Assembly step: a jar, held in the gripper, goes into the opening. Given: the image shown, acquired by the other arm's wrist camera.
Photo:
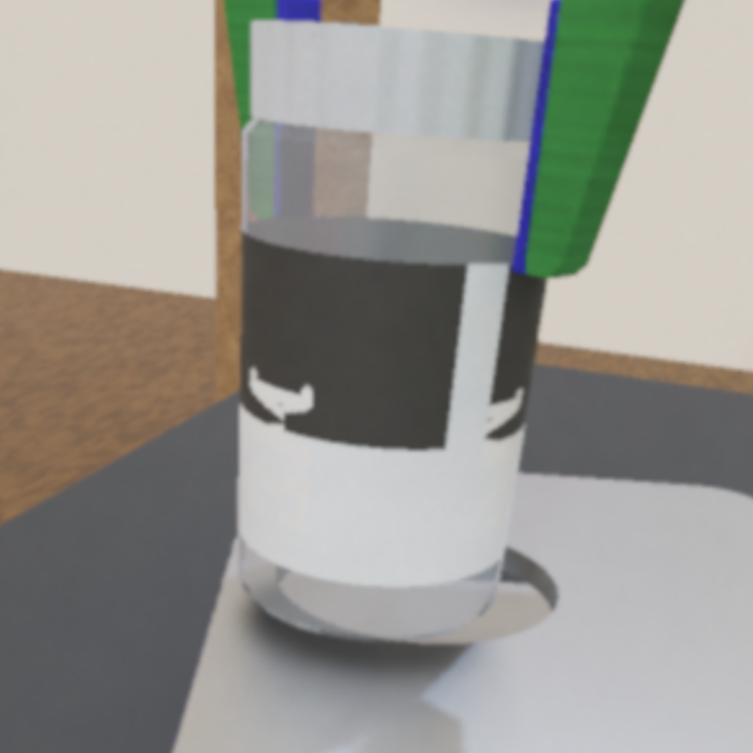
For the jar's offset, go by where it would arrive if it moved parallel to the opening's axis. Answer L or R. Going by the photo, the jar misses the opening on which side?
L
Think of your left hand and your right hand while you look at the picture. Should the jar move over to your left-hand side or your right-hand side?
It should move over to the right-hand side.
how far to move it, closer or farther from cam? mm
farther, 12.8 mm
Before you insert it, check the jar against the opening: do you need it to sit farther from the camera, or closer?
Farther
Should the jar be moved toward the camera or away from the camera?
away from the camera
